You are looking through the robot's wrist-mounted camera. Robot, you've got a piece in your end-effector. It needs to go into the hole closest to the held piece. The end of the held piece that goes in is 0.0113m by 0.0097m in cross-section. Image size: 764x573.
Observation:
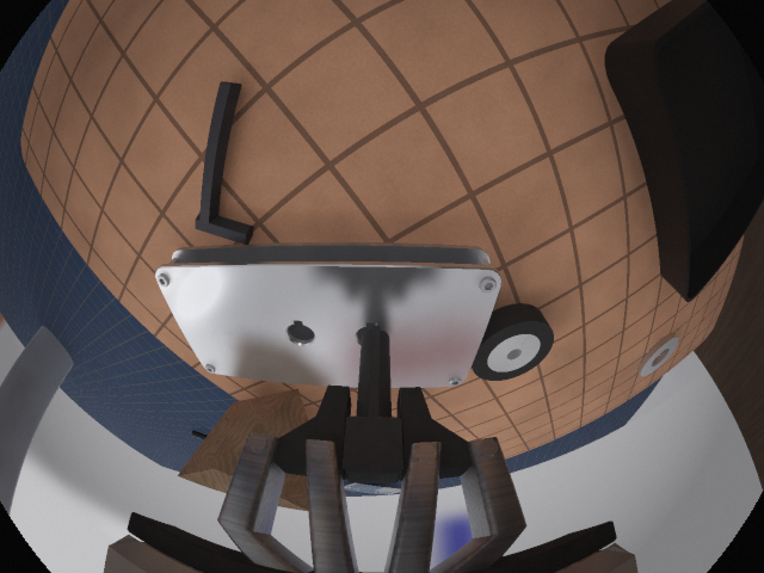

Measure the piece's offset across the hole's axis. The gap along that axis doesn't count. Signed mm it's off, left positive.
-2 mm
